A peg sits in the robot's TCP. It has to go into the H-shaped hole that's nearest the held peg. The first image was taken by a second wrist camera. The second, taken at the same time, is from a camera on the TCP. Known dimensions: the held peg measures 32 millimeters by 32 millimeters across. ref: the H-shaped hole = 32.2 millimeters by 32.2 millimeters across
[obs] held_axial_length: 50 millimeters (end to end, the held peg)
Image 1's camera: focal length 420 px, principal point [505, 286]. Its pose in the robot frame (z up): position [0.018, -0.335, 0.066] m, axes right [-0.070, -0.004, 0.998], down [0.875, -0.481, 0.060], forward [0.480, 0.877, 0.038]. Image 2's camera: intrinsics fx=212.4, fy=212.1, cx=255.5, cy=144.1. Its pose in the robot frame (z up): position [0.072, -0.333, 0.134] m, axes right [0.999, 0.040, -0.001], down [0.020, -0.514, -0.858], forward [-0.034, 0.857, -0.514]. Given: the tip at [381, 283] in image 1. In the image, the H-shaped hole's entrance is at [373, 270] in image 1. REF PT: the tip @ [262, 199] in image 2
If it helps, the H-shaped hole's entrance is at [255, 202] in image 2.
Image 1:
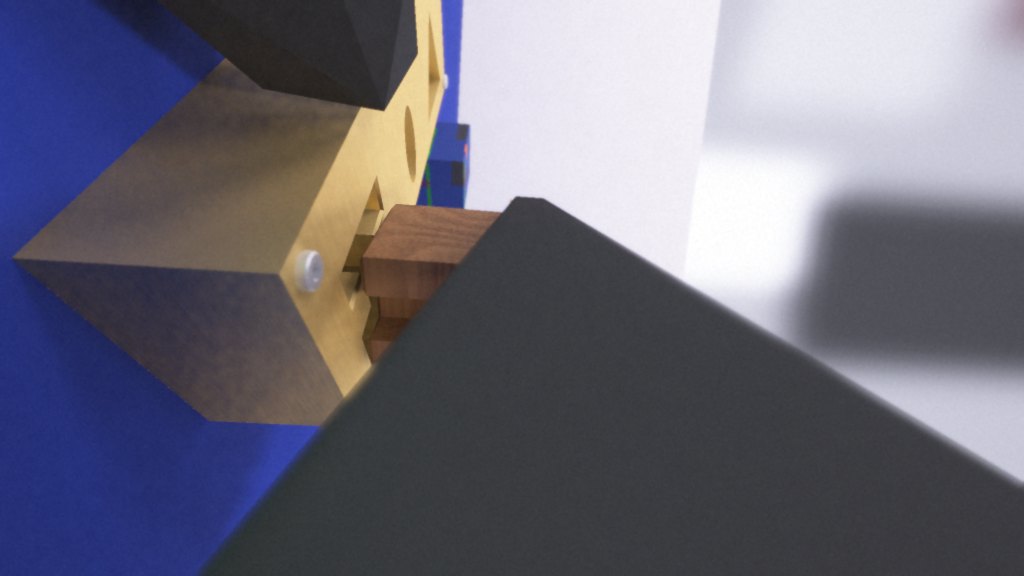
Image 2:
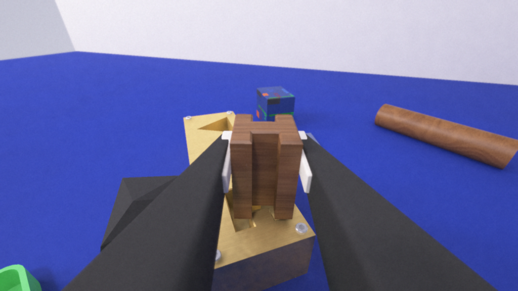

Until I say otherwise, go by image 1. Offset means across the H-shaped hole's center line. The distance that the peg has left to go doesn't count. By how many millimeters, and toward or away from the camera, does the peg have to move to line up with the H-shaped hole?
3.1 mm toward the camera.
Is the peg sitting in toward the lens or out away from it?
out
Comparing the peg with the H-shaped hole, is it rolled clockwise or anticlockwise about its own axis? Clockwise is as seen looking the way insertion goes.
Clockwise
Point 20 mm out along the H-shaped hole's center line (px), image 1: [452, 275]
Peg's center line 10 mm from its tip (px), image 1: [420, 285]
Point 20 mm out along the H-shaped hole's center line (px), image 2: [255, 176]
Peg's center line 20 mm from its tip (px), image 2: [263, 173]
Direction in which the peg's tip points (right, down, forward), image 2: [-0.01, 0.86, 0.51]
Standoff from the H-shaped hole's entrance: 1.4 mm
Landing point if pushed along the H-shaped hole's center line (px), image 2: [262, 200]
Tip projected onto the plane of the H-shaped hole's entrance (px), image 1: [376, 282]
